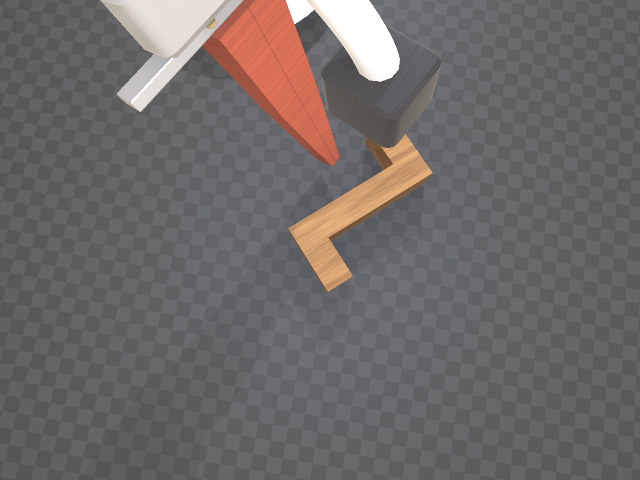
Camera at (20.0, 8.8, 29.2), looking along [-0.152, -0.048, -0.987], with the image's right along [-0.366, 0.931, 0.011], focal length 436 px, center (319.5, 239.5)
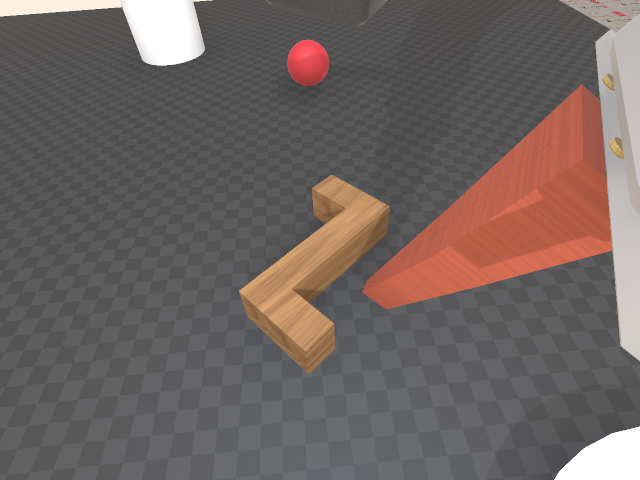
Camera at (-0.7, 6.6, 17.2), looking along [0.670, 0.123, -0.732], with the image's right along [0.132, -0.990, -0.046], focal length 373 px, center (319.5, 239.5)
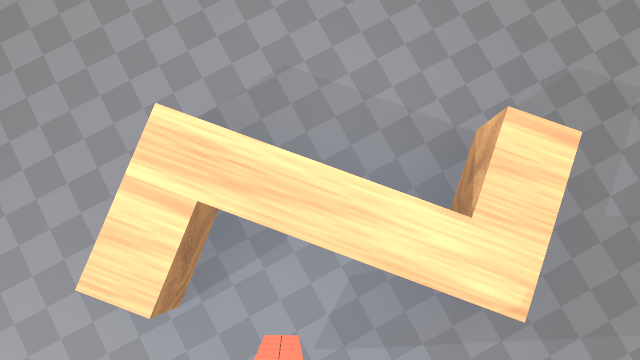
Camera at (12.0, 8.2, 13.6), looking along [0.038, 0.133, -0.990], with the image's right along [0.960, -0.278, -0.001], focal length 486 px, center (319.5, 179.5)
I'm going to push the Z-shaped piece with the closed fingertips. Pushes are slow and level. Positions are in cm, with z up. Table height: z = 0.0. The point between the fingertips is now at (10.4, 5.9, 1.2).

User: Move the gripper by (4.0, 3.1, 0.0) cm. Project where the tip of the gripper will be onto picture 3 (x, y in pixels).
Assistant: (401, 191)

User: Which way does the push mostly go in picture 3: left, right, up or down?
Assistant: up

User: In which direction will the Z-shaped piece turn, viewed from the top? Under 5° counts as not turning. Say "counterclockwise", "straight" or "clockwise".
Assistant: counterclockwise

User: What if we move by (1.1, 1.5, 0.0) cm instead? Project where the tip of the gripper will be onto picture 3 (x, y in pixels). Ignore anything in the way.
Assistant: (307, 285)

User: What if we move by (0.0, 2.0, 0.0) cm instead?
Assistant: (261, 276)
